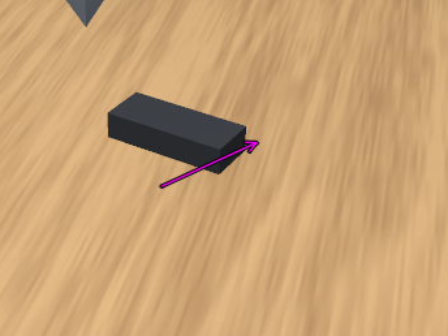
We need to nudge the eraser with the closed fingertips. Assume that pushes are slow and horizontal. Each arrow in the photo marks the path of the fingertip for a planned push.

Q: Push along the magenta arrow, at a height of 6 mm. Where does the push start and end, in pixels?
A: From [161, 186] to [256, 142]

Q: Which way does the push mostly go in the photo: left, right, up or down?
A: right

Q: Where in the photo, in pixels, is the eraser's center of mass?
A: [176, 131]

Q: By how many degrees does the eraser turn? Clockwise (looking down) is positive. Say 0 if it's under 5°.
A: -39
